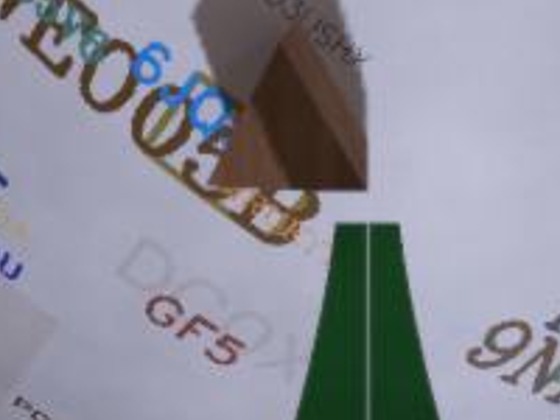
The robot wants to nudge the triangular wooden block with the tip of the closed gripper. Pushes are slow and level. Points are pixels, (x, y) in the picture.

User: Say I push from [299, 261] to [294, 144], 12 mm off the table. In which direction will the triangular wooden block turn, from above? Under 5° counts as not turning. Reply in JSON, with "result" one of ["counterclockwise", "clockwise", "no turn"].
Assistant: {"result": "no turn"}
